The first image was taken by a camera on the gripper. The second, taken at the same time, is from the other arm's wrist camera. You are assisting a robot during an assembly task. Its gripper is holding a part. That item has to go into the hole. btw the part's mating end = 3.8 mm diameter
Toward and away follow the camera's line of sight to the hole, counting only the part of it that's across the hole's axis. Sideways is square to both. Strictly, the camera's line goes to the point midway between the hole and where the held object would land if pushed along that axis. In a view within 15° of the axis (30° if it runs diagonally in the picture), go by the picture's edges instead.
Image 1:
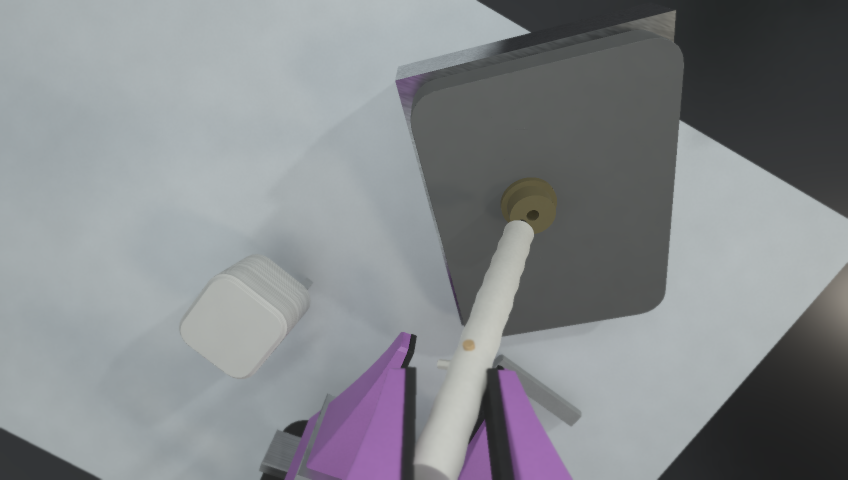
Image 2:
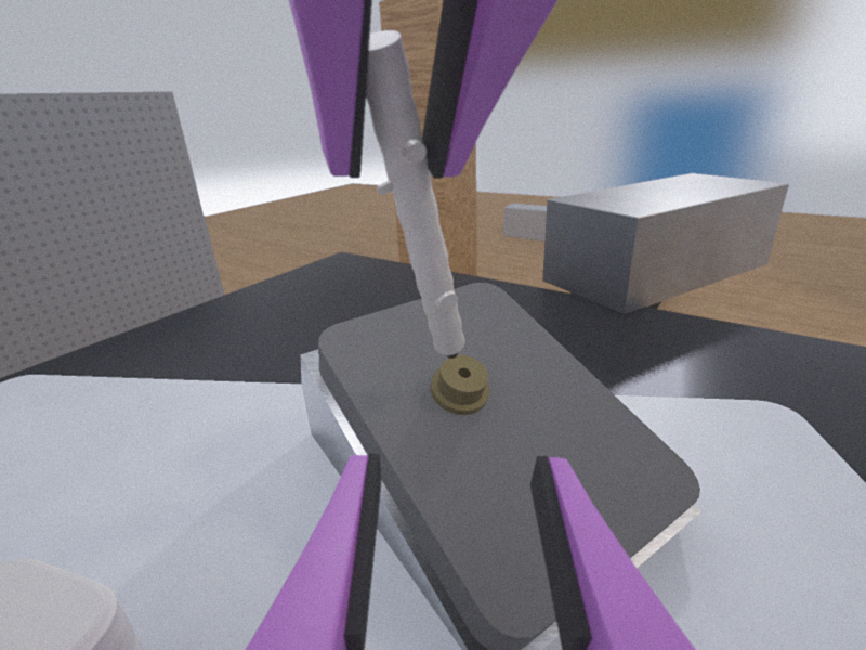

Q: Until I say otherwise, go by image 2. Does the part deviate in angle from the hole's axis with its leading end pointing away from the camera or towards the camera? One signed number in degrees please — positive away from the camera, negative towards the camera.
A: 11
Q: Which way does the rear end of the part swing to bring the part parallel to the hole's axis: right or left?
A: right
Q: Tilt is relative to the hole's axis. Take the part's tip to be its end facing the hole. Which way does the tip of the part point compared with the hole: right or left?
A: Right
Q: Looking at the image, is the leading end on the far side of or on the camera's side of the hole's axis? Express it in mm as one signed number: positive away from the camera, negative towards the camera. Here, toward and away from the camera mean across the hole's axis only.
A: -1.6
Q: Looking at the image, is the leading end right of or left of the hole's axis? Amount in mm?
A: 5.4 mm left
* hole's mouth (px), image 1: (532,215)
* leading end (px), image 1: (522,224)
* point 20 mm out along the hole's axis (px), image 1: (545,249)
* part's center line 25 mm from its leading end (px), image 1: (506,268)
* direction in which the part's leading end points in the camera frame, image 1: [0.35, -0.52, 0.78]
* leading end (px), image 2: (452,354)
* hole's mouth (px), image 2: (464,372)
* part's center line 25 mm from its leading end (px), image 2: (438,298)
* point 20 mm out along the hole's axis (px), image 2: (478,328)
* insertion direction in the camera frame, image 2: [-0.15, 0.73, 0.67]
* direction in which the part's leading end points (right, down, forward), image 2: [0.18, 0.65, 0.74]
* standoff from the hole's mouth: 8.2 mm
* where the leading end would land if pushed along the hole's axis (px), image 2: (447,371)
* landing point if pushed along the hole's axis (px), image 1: (517,211)
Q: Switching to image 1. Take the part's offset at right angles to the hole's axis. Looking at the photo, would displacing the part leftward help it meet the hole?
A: No
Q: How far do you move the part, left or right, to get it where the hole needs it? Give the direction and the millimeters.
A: 4.3 mm right
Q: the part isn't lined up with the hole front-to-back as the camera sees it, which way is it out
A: forward, toward the camera
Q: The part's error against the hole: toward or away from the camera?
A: Toward
